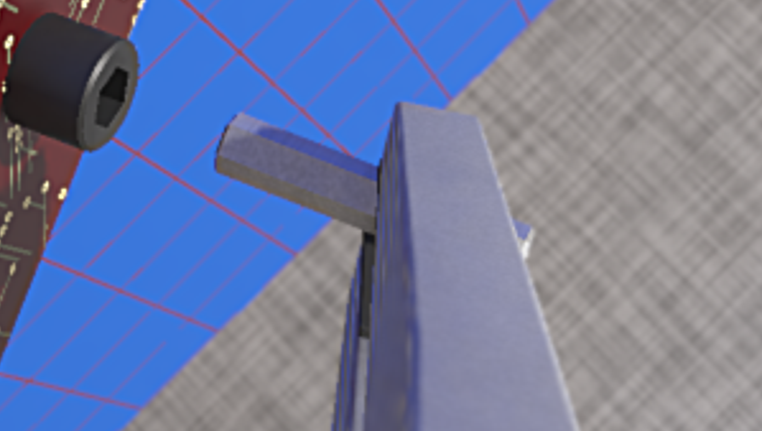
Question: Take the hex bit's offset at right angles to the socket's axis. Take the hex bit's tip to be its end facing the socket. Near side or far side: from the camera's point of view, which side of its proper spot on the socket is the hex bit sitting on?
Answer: Far side
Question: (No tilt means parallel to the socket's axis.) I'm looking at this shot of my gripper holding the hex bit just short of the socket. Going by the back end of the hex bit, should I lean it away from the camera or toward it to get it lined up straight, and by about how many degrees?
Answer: Toward the camera, 8.5°
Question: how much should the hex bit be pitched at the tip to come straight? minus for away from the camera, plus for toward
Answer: -8.5°
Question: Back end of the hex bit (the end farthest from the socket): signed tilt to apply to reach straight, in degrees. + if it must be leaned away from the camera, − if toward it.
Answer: -8.5°
